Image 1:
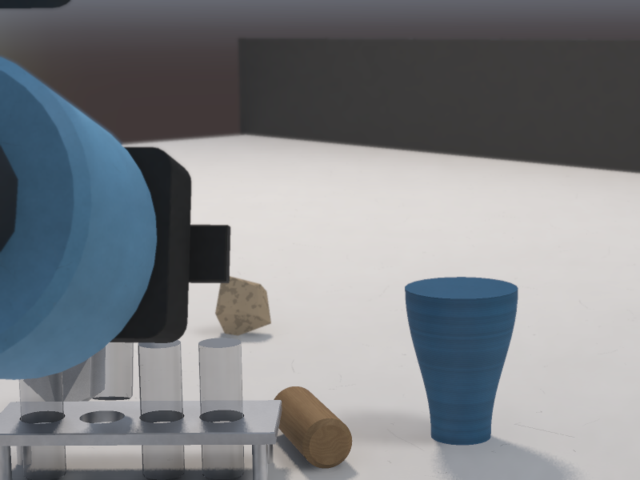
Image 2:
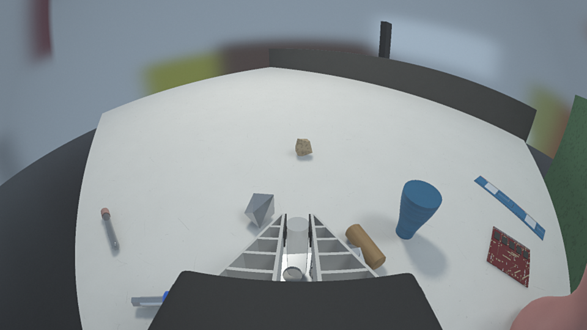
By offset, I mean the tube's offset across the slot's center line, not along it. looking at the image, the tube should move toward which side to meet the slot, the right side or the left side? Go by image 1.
the left side

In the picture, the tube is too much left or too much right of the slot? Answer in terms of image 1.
Too much right

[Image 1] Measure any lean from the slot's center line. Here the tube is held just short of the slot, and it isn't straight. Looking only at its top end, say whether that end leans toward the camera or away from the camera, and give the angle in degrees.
Away from the camera, 10.0°

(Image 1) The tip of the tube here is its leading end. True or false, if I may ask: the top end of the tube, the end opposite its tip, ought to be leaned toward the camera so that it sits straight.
True

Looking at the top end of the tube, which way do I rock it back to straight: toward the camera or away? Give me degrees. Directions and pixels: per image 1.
Toward the camera, 10.0°

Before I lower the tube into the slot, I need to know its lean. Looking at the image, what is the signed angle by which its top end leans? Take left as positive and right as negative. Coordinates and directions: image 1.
-3.1°

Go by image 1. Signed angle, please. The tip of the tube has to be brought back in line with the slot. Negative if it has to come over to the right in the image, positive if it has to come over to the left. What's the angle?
-3.1°
